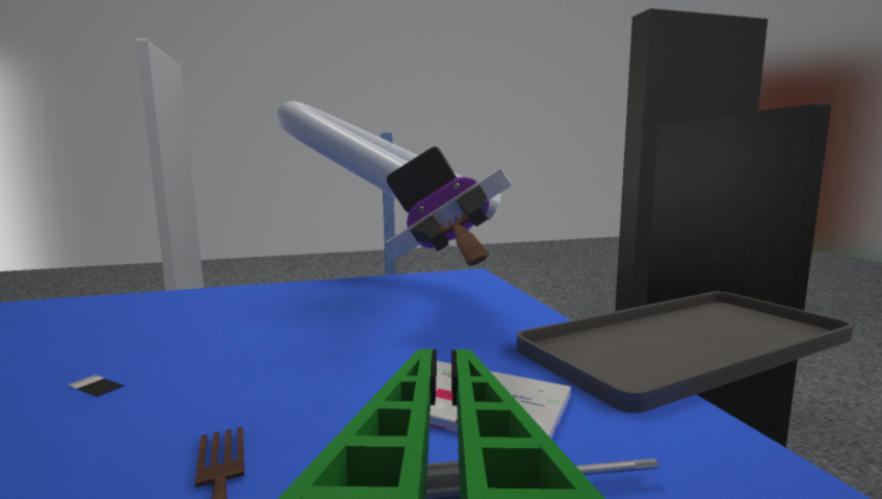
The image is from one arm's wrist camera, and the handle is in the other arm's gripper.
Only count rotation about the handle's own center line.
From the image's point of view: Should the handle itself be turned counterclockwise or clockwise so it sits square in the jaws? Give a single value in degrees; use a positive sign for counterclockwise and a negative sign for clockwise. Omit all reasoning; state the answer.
+5.3
